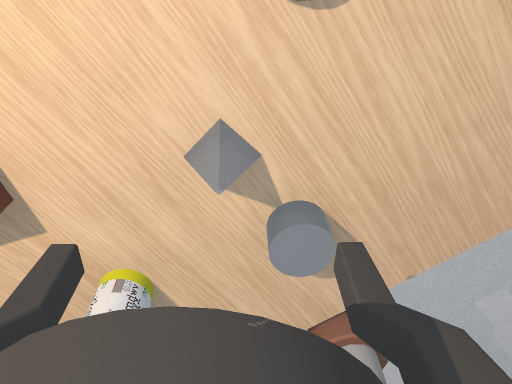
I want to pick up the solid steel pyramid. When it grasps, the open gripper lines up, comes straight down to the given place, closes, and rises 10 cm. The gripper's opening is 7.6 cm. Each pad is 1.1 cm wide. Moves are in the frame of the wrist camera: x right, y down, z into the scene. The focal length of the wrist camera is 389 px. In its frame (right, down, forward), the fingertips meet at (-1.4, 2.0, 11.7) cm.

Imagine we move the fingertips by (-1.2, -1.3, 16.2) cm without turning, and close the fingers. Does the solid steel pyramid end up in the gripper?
No

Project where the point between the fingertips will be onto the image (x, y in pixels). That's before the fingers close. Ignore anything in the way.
(219, 201)

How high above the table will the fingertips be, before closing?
6.7 cm

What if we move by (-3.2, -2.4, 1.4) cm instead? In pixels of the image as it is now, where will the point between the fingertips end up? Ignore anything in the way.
(119, 178)
